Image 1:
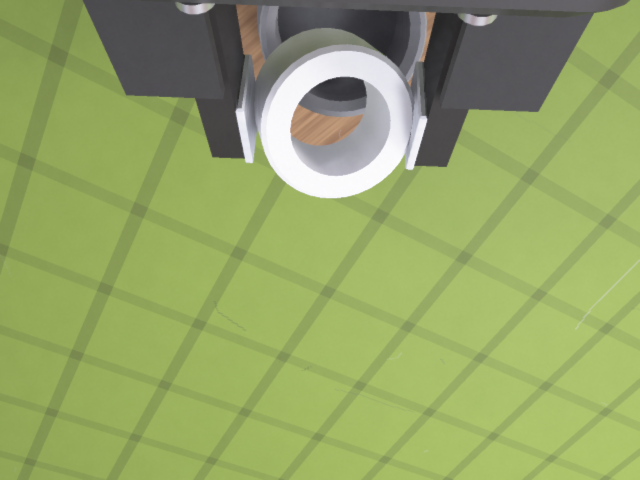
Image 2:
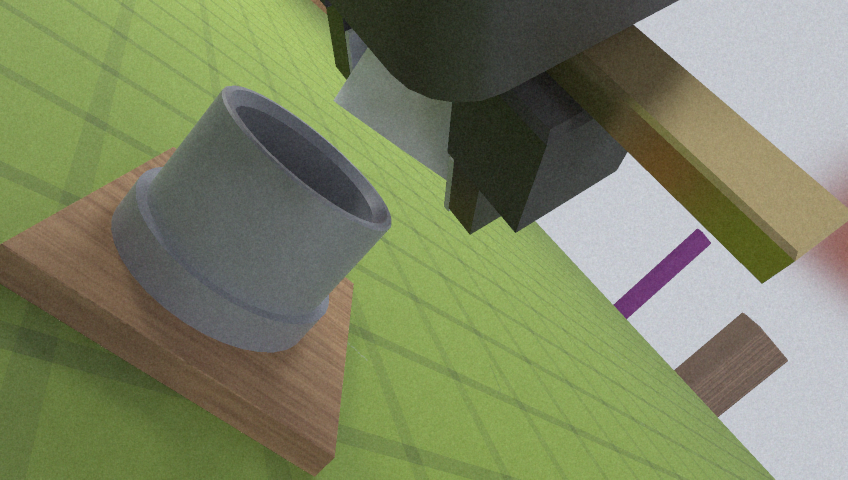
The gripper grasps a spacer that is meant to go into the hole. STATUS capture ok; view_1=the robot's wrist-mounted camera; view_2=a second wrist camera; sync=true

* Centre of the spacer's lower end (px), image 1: (323, 102)
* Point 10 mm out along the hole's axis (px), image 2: (349, 115)
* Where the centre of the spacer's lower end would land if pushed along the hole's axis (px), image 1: (321, 89)
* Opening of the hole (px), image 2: (314, 156)
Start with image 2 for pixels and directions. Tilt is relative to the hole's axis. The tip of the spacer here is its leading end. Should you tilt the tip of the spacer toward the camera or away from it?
away
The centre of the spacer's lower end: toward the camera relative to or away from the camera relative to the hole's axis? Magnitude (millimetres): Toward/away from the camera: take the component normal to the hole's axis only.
7.5 mm away
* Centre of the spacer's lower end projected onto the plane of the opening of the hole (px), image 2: (364, 187)
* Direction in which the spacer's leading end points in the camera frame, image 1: [-0.21, -0.53, 0.82]
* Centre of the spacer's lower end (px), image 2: (400, 147)
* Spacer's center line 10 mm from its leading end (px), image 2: (429, 104)
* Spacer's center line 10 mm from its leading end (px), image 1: (333, 117)
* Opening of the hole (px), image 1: (343, 35)
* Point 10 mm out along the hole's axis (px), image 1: (347, 43)
